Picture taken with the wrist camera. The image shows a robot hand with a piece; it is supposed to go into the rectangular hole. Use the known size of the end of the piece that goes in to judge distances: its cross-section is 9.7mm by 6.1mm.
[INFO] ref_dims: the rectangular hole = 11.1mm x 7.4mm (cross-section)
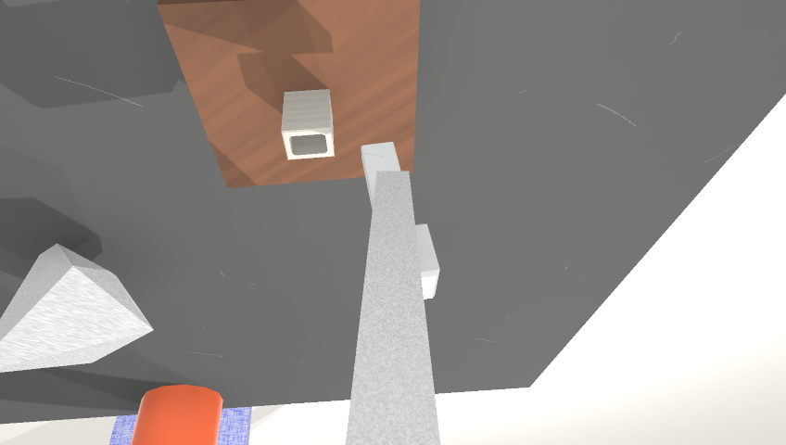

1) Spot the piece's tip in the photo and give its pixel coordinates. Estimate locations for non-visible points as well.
(377, 150)
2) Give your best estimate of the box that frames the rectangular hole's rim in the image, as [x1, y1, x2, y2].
[288, 133, 327, 155]
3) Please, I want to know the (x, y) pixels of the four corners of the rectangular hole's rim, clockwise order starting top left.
(288, 136), (325, 133), (327, 152), (292, 155)
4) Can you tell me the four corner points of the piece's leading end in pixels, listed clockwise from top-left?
(360, 145), (393, 141), (393, 155), (361, 160)
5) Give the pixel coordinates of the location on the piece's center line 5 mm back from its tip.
(380, 163)
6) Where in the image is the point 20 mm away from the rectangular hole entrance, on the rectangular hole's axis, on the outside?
(308, 189)
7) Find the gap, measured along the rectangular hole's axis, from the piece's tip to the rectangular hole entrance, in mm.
7.8 mm
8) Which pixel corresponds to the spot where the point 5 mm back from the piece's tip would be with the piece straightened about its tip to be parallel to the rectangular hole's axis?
(379, 161)
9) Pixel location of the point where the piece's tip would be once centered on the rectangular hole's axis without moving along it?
(308, 161)
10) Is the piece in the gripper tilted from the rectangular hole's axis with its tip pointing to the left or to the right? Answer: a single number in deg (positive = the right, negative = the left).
-4.4
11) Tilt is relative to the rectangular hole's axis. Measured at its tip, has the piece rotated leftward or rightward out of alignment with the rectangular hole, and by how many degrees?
Leftward, 4.4°
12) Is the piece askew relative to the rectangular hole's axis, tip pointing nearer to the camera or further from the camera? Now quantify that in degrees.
nearer, 6.2 degrees
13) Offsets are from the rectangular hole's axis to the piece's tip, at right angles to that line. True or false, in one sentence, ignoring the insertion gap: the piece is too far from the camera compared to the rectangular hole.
False, it is not too far from the camera.
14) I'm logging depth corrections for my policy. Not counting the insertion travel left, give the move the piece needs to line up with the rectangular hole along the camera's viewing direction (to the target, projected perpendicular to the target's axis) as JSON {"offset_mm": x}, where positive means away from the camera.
{"offset_mm": 2.7}
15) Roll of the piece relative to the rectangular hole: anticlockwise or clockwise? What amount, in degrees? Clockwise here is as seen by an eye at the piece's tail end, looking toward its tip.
0.0 degrees
